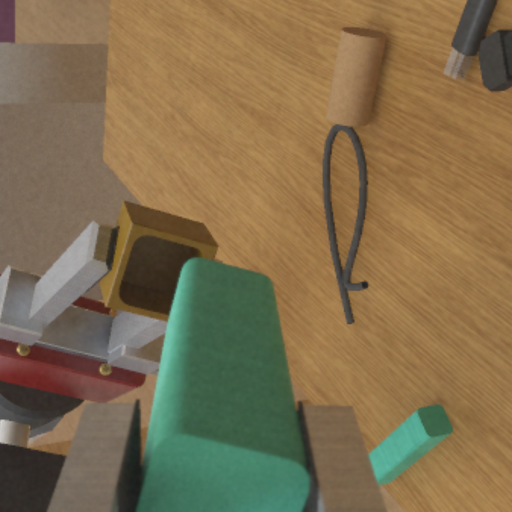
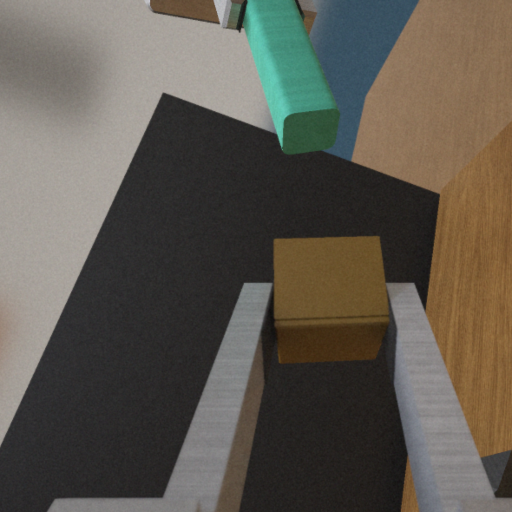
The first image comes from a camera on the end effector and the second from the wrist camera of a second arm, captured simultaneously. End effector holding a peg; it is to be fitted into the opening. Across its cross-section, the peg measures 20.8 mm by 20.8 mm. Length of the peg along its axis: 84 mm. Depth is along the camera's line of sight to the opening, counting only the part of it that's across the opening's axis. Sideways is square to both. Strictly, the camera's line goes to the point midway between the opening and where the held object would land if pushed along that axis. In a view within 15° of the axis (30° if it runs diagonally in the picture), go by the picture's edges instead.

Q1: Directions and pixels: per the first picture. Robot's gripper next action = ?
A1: Tilt the peg's tail end 9.4 degrees to the right and 8.3 degrees further from the camera, pivoting on its leading end. Roll it 3.8 degrees clockwise, as seen from its tail end. Move the peg 9.6 mm to the left and 11.9 mm further from the camera. Then slide it straight in.
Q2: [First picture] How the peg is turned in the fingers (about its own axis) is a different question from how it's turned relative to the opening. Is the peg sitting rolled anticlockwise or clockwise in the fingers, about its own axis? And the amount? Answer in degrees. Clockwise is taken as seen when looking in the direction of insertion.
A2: 14.7 degrees clockwise
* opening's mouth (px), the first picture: (162, 276)
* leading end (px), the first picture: (219, 309)
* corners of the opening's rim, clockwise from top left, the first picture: (136, 231), (209, 251), (185, 319), (114, 302)
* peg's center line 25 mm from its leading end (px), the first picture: (219, 350)
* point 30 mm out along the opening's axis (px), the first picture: (178, 315)
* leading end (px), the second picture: (310, 132)
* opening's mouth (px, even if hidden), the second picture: (324, 262)
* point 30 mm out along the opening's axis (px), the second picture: (319, 176)
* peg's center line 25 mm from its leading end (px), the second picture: (293, 85)
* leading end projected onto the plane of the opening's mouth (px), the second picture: (319, 287)
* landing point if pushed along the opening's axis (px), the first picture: (175, 227)
